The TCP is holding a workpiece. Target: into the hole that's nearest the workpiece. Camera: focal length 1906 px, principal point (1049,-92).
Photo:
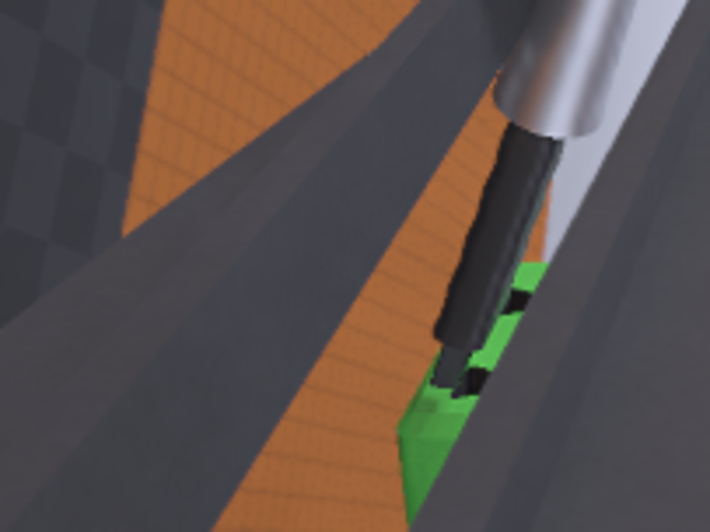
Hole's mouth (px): (473,381)
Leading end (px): (448,375)
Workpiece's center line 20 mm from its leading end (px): (511,203)
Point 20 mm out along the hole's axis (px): (455,197)
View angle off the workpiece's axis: 52 deg
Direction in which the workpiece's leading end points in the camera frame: [-0.39, 0.86, 0.33]
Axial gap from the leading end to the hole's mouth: 3 mm
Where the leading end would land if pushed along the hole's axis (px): (451,403)
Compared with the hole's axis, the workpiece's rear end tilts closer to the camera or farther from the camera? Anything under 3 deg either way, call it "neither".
Closer
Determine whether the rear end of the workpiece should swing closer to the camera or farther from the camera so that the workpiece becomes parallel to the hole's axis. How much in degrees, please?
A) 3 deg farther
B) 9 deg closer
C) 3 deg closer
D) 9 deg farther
D
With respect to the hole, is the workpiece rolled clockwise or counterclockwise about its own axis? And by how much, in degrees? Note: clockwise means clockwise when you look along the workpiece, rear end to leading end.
Hard to tell from this view: probably between 20 deg clockwise and 10 deg counterclockwise. A closer look or another angle would help.
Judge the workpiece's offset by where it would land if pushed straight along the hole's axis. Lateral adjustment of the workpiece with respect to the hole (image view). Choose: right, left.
Right
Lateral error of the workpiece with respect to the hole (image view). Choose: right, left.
Left
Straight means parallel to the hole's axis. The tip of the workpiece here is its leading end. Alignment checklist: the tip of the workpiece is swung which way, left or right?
left
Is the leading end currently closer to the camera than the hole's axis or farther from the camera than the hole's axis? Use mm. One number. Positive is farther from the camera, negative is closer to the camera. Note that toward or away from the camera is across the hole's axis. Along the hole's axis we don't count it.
-3
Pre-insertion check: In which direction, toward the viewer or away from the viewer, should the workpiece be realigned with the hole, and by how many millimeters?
Away from the viewer, 3 mm
